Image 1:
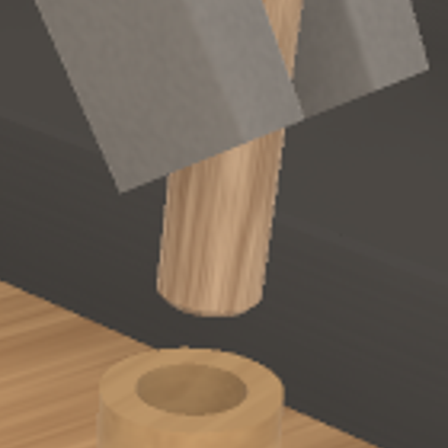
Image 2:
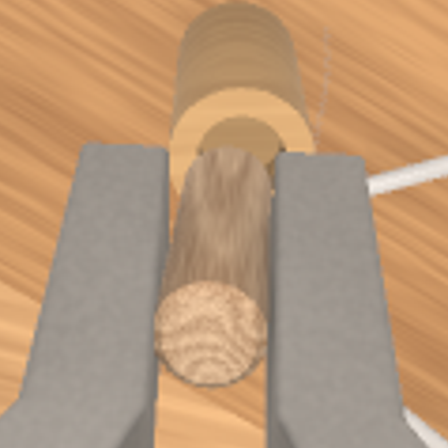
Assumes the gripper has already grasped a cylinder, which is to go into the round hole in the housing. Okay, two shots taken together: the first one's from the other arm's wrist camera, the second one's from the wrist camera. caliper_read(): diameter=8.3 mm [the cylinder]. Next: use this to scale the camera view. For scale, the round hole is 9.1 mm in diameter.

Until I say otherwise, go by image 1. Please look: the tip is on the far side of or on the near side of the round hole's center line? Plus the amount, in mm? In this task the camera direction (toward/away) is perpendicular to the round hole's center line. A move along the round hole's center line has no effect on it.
1 mm to the far side
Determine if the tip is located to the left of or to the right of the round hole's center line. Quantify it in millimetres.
1 mm right
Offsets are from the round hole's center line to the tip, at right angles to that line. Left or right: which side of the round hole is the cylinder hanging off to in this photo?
right
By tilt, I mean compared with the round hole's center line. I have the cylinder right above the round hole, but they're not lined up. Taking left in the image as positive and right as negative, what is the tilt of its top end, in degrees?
-4°
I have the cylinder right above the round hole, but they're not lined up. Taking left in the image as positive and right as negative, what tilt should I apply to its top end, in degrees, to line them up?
4°
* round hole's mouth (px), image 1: [191, 389]
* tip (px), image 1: [208, 298]
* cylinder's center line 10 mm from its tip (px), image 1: [223, 178]
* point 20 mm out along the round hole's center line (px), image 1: [202, 150]
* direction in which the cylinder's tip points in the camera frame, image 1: [-0.08, 0.81, 0.58]
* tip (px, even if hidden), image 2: [227, 185]
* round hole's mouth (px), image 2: [241, 158]
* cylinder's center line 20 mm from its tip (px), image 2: [217, 271]
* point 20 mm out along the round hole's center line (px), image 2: [245, 244]
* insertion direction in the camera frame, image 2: [0.02, -0.31, 0.95]
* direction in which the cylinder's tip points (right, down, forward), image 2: [0.07, -0.27, 0.96]
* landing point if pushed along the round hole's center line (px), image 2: [227, 157]
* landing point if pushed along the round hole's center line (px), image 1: [203, 383]
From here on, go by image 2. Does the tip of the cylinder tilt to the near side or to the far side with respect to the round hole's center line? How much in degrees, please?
3° to the far side
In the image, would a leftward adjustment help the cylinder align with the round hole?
No
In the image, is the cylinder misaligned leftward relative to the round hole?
Yes
